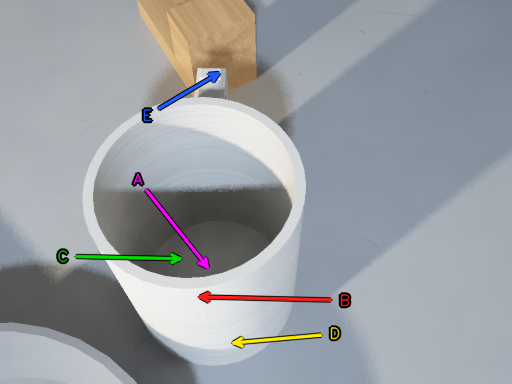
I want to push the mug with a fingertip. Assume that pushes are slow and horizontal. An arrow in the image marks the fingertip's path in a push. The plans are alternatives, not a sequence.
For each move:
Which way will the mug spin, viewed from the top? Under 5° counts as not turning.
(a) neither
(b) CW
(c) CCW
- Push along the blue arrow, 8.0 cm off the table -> b
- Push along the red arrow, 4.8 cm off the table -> b
